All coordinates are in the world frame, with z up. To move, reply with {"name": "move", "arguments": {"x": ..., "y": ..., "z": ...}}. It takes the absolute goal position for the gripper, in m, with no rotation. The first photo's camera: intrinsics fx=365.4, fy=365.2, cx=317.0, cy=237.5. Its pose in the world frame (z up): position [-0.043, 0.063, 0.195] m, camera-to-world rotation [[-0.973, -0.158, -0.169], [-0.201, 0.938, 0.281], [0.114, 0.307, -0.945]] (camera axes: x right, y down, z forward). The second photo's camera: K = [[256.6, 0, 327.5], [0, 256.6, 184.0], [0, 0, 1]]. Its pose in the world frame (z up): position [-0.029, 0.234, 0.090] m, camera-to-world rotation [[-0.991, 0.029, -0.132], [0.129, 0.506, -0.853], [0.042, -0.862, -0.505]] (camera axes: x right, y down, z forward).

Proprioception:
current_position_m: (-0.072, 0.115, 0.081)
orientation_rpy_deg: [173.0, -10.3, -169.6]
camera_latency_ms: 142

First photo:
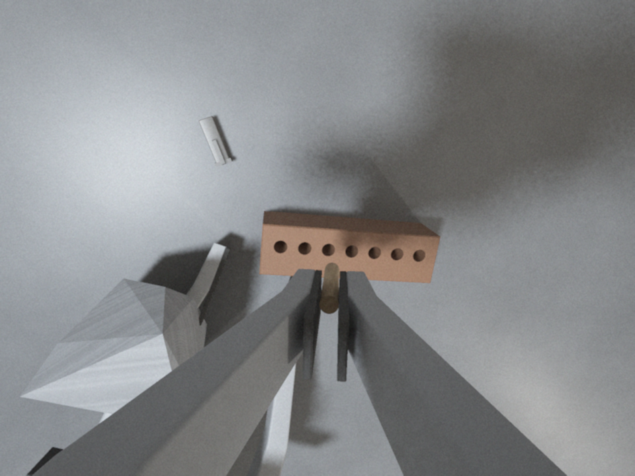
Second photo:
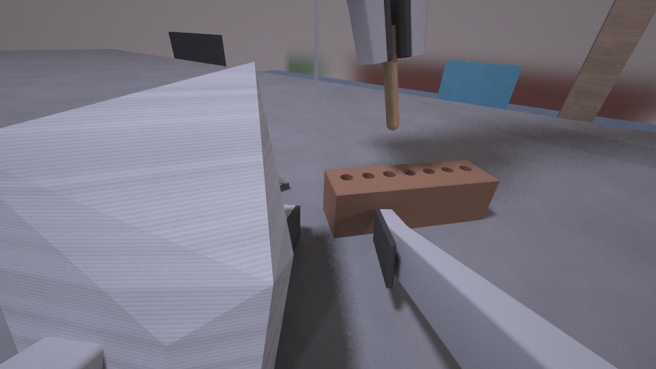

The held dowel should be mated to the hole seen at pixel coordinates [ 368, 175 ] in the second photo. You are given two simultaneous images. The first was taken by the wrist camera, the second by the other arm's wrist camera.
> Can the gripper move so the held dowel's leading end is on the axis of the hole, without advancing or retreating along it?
{"name": "move", "arguments": {"x": -0.062, "y": 0.116, "z": 0.081}}

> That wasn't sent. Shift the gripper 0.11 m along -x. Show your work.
Now at (-0.072, 0.115, 0.081)
Move by (-0.110, 0.000, 0.000)
x: -0.072 - 0.110 = -0.182
y: 0.115 + 0.000 = 0.115
z: 0.081 + 0.000 = 0.081
So: {"name": "move", "arguments": {"x": -0.182, "y": 0.115, "z": 0.081}}
